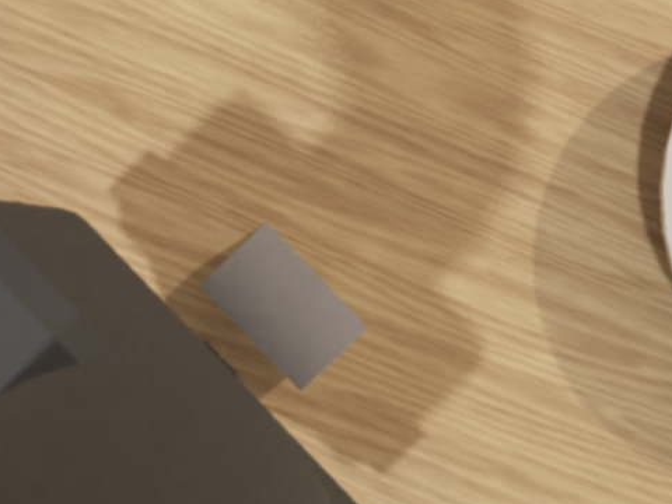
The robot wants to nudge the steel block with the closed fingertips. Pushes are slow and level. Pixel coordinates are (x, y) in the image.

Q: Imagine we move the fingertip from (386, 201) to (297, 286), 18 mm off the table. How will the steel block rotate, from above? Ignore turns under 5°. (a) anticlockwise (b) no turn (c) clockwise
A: b
